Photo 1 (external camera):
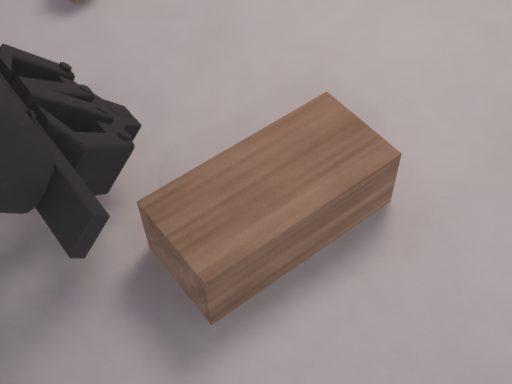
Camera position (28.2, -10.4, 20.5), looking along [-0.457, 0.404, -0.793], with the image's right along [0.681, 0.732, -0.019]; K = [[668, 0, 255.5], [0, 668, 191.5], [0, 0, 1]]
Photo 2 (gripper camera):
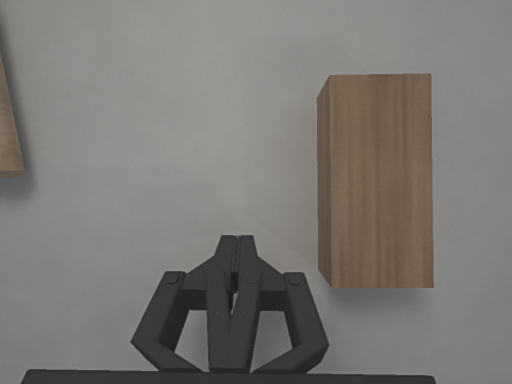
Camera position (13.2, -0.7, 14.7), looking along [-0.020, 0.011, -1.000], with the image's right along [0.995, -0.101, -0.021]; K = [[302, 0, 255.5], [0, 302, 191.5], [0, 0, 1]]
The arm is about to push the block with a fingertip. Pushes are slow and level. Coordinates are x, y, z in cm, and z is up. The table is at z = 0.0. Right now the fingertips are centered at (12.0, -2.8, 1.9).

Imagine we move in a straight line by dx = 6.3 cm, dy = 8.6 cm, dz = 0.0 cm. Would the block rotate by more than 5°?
Yes

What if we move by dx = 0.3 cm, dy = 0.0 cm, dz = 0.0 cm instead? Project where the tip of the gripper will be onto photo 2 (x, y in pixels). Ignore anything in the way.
(245, 246)

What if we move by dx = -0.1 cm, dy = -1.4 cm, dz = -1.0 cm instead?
(241, 274)
